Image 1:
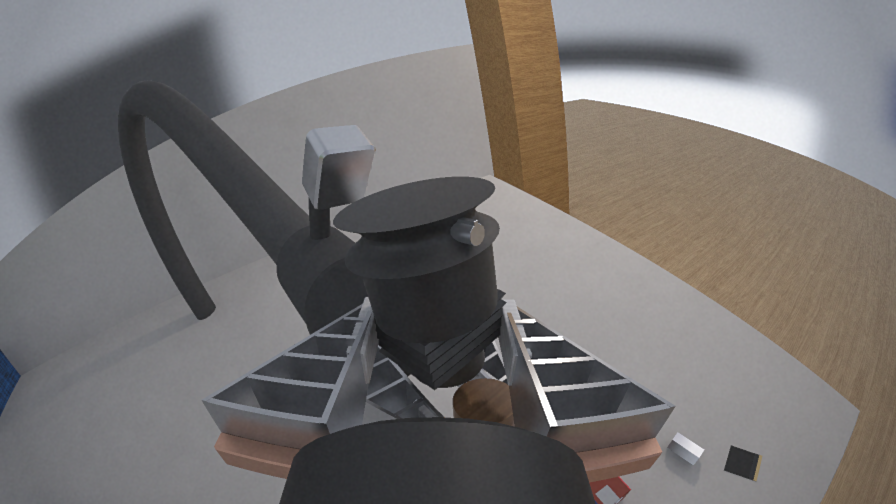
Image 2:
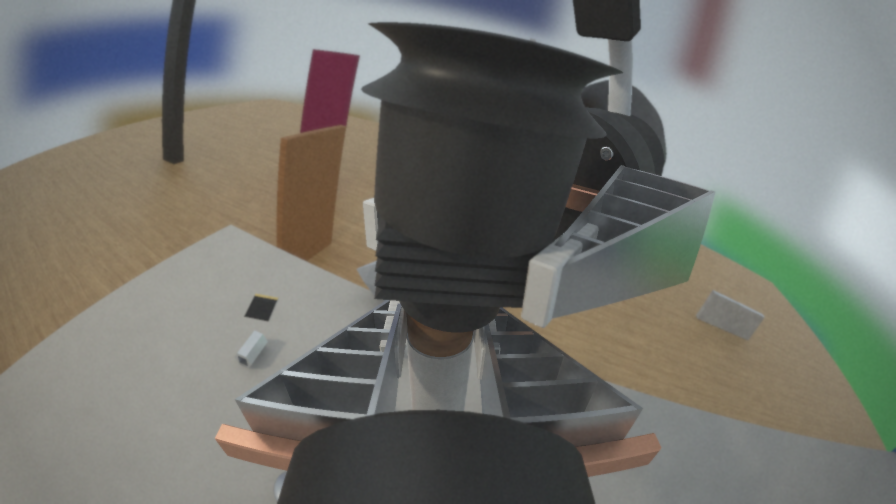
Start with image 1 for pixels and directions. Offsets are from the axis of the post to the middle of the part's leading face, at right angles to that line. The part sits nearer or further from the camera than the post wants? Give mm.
Further, 12.3 mm.
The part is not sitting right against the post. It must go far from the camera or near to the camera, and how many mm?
Near to the camera, by 12.3 mm.
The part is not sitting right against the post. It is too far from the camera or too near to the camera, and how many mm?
Too far from the camera, by 12.3 mm.
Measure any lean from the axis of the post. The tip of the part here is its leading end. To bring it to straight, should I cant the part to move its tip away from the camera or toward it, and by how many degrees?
Tip toward the camera, 3°
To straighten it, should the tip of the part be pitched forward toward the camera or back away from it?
The tip should be pitched forward toward the camera.
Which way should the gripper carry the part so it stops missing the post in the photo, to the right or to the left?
It should carry it to the right.
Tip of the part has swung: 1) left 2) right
2
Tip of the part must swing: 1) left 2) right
1
